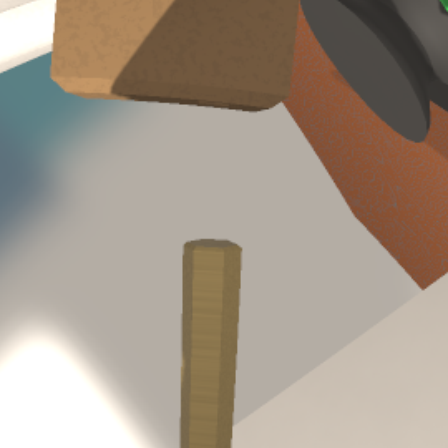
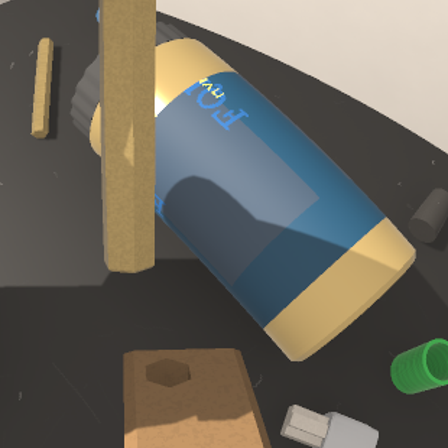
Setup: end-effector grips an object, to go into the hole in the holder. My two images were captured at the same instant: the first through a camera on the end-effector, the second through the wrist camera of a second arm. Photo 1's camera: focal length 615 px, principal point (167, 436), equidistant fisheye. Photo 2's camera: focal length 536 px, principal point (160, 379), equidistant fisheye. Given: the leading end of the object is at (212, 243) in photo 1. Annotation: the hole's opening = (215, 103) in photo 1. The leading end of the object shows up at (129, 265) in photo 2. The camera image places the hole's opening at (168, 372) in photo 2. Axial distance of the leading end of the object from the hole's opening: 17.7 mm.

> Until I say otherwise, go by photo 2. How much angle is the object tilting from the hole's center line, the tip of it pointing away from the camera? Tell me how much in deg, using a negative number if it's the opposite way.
-5
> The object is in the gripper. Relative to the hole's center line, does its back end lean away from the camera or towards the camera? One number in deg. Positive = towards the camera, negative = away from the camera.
-5
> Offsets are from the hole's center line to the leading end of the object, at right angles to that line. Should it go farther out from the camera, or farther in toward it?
Farther in toward the camera, 0.8 mm.
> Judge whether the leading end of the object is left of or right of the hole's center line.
left
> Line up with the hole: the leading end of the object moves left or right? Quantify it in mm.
right, 5.7 mm
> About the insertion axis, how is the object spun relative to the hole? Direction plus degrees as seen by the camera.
CCW 11°
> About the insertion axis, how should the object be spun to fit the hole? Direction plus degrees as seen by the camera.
CW 11°
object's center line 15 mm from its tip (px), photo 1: (208, 354)
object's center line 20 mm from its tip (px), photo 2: (127, 122)
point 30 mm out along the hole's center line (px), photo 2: (171, 182)
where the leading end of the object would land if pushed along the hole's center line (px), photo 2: (131, 369)
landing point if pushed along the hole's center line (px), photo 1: (227, 102)
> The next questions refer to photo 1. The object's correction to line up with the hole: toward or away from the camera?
Away
